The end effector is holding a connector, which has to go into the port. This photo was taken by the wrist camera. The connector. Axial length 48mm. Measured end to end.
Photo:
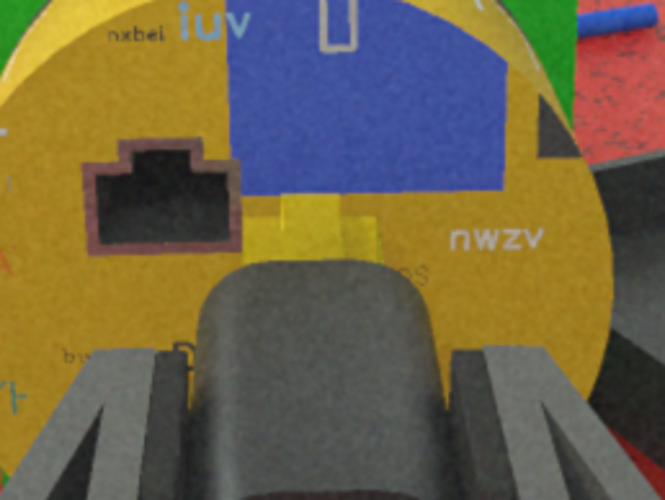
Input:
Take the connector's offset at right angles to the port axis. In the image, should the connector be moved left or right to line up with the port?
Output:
Left
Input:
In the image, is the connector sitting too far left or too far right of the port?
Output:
Right
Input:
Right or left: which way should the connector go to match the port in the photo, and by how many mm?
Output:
Left, 13.2 mm
